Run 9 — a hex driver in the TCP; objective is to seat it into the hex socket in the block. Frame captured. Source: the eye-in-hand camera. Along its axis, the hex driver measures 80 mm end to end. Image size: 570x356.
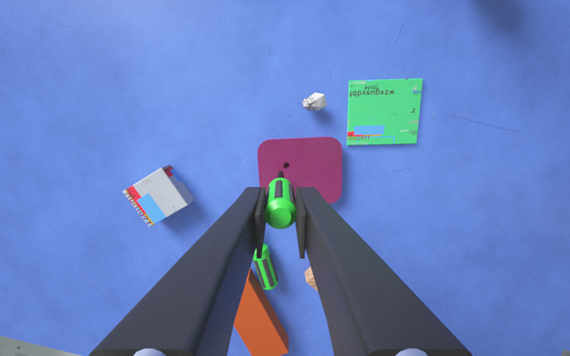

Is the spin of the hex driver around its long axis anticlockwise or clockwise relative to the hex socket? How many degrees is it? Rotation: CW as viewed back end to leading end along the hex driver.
Can't tell exactly from this view: probably between 15° clockwise and 21° anticlockwise. A closer look or another angle would help.
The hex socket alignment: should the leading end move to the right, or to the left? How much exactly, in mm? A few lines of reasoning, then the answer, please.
Leading end at (280, 173), hex socket at (286, 165)
Gap along the axis ≈ 7.6 mm
Pushed straight in, it lands at (280, 171)
Its miss has a component of 5.9 px to the left
Scale that way ≈ 1.21 px/mm
Offset = 5.9 / 1.21 = 4.9 mm
Final answer: 4.9 mm right
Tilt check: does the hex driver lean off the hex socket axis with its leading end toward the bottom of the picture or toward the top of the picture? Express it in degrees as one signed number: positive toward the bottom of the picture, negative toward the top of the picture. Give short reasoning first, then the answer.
Leading end at (280, 173)
50 mm back along its center line: (280, 195)
If it were straight, that would be at (280, 191)
The difference has a component of 3.4 px toward the bottom of the picture
At about 1.62 px/mm, that's 3.4 / 1.62 = 2.1 mm
Its back end leans asin(2.1 / 50) = 2° that way, so its leading end points toward the top of the picture
Final answer: -2
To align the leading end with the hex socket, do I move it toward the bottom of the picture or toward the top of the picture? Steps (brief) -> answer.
Leading end at (280, 173), hex socket at (286, 165)
Gap along the axis ≈ 7.6 mm
Pushed straight in, it lands at (280, 171)
Its miss has a component of 6.2 px toward the bottom of the picture
Scale that way ≈ 1.18 px/mm
Offset = 6.2 / 1.18 = 5.3 mm
Final answer: Up
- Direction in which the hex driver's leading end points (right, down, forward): [0.00, -0.25, 0.97]
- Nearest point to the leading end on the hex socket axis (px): (286, 167)
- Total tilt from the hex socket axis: 2°
